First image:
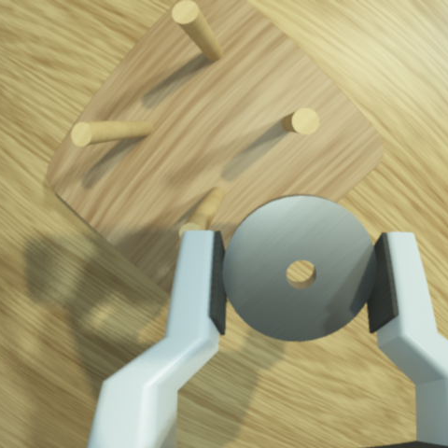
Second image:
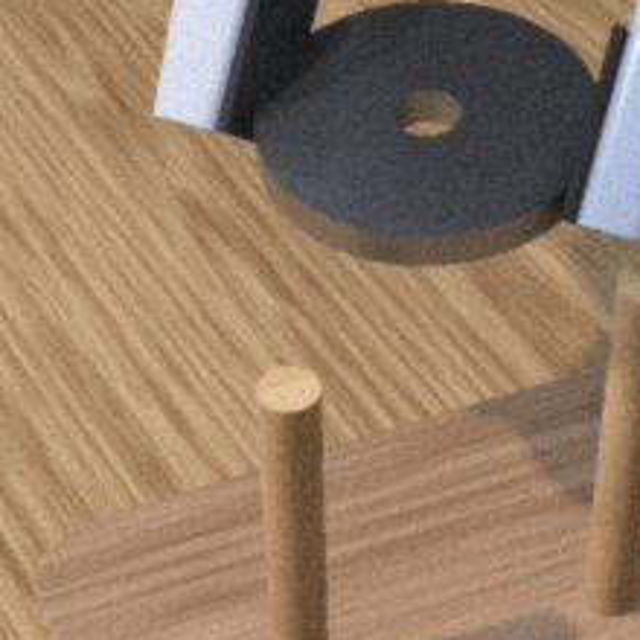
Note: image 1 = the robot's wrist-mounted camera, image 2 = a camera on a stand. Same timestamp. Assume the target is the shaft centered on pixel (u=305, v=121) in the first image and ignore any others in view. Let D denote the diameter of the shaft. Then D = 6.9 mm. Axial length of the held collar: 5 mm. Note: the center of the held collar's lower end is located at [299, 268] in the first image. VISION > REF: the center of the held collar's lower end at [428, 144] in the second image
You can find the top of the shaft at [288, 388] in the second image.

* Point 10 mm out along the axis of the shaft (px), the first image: [311, 120]
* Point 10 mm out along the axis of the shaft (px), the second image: [285, 320]
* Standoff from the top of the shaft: 5 mm
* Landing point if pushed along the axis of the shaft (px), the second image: [427, 177]
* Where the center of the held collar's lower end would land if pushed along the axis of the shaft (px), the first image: [297, 260]
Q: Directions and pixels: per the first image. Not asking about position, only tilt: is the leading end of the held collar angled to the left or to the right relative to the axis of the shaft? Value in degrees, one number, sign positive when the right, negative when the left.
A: 0
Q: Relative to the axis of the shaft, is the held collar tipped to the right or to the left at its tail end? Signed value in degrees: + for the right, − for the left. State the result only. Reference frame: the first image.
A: 0
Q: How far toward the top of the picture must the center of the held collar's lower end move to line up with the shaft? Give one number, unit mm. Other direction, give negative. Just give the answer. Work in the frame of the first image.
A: 38
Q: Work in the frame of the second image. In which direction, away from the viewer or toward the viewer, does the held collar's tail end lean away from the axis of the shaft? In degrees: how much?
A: Toward, 4 degrees
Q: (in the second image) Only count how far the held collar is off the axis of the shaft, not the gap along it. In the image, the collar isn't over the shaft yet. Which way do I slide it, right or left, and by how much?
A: Left, 16 mm
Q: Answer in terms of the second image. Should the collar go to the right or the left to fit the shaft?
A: It should go to the left.
